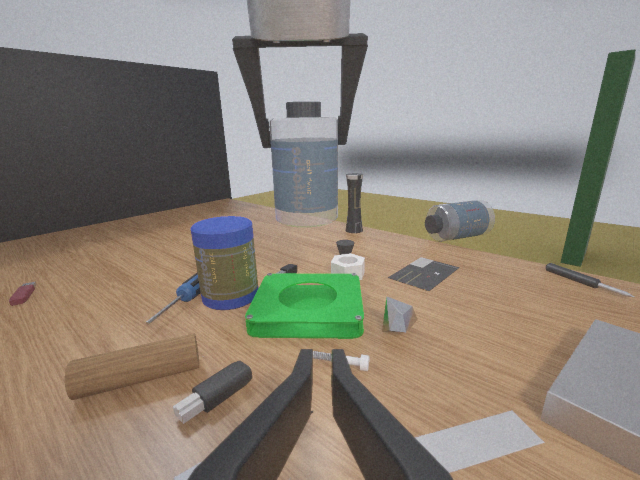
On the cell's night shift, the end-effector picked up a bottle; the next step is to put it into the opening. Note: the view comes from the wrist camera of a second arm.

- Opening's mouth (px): (307, 294)
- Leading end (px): (306, 218)
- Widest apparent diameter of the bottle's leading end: 58 px
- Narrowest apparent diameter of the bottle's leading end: 17 px
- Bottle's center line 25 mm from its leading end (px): (306, 192)
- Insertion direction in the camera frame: [0.03, 0.95, 0.32]
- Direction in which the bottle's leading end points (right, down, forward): [0.01, 0.94, 0.35]
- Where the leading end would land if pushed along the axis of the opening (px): (309, 293)

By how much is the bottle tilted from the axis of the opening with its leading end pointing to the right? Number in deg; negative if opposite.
-1

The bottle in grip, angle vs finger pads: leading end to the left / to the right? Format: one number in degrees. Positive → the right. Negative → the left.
-1

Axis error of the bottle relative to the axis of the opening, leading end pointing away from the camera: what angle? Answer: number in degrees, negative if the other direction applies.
1
